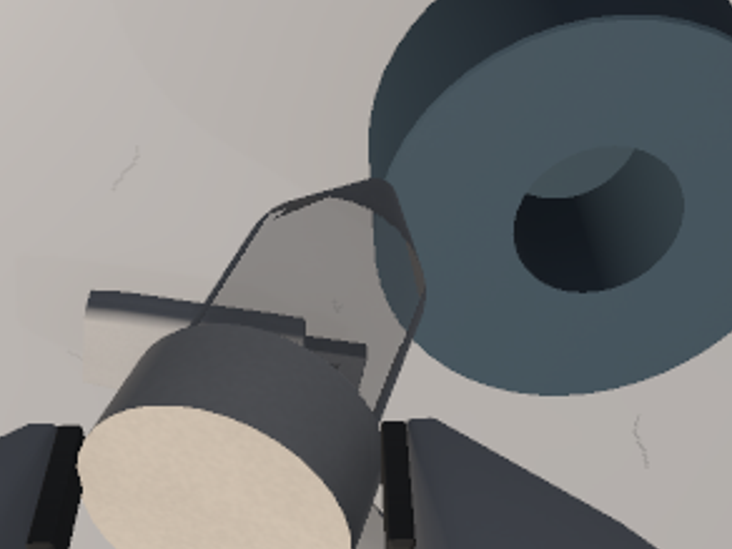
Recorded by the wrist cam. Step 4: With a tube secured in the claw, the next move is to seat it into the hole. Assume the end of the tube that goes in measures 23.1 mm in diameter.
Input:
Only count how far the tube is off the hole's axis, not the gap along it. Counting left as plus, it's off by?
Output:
28.4 mm

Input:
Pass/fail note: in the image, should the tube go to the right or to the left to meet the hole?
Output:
To the right

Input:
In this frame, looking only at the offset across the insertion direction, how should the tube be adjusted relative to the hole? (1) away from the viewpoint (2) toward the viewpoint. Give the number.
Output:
1

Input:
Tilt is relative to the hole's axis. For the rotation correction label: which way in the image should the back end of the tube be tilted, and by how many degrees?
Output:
Right, 16°
